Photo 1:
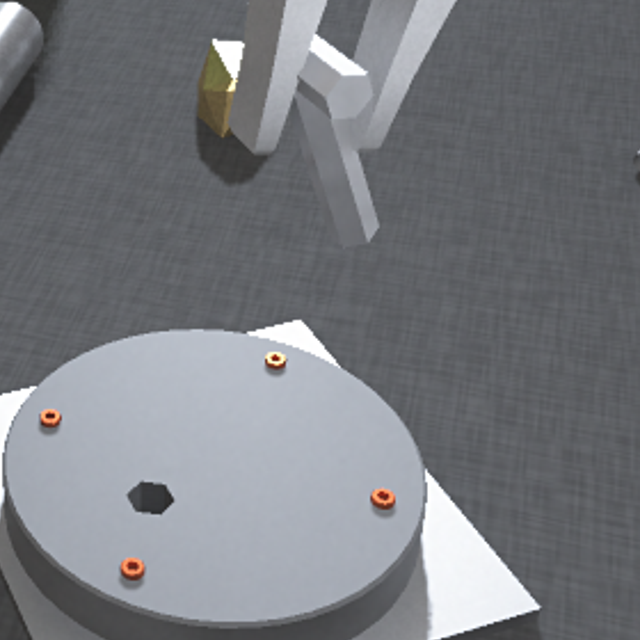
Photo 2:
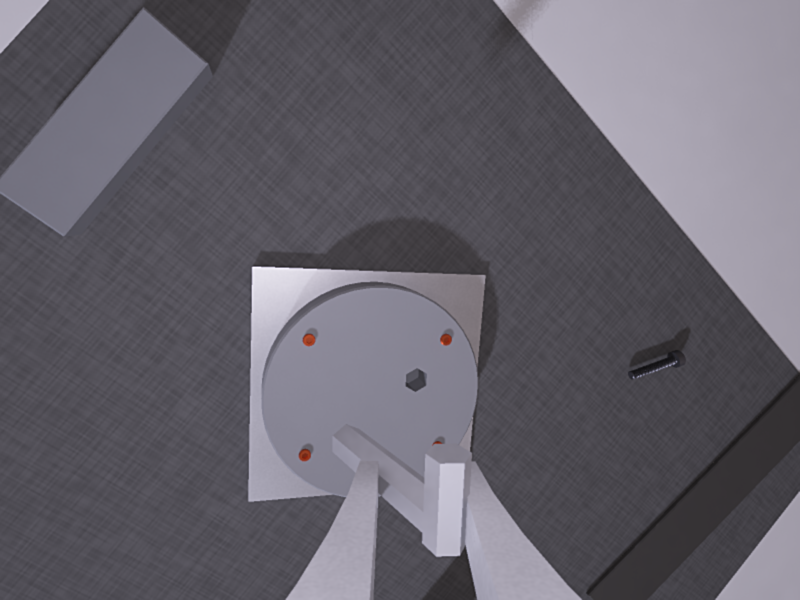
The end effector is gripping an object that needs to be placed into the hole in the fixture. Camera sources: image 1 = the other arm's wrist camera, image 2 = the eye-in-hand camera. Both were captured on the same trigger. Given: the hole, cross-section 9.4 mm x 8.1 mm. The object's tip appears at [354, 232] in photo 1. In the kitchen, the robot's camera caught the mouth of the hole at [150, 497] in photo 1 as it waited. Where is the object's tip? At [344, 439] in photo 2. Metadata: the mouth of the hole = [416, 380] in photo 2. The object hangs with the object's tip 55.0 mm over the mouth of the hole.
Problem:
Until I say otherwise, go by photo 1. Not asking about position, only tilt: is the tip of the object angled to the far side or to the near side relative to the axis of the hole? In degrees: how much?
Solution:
9° to the far side

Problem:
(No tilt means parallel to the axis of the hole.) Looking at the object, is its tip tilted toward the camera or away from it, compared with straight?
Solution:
away

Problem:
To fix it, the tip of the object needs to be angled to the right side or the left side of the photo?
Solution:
It needs to be angled to the left side.

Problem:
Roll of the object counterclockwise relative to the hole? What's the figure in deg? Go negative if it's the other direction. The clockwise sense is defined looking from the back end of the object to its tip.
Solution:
3

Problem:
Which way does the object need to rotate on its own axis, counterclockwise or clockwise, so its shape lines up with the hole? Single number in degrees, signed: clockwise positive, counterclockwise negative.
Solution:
3

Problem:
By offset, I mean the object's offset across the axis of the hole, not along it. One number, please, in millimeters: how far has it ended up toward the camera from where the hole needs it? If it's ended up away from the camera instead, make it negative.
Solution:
-14.2 mm

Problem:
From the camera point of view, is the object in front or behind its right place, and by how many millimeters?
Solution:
Behind, 14.2 mm

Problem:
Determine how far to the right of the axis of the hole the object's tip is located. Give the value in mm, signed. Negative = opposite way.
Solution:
32.8

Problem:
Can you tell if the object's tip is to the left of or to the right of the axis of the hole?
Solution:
Right
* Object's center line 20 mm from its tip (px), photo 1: [328, 148]
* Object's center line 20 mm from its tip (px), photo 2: [388, 475]
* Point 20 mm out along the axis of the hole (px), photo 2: [433, 398]
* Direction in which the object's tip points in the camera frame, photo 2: [-0.56, -0.17, 0.81]
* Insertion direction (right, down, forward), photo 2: [-0.26, -0.16, 0.95]
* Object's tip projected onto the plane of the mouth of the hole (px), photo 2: [320, 372]
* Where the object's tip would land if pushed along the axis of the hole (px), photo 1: [328, 464]
